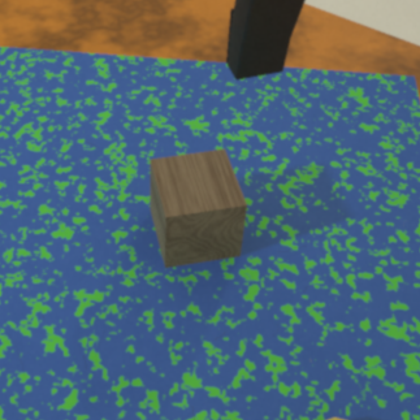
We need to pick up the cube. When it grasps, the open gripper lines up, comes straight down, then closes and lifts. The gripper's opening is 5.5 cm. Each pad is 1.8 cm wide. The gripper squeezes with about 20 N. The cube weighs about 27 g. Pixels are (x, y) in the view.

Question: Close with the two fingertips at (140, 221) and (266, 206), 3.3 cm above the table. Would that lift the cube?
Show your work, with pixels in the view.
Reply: Way in: clear.
The fingers overlap it by 0.3 cm from their tips.
Width at the pads: 3.5 cm
Once gripped, the pads press on it head-on.
Weight: about 27 g
Center of mass: (195, 208), 1.4 cm horizontally from the middle of where it's gripped
The pads can hold that.
Answer: Yes.
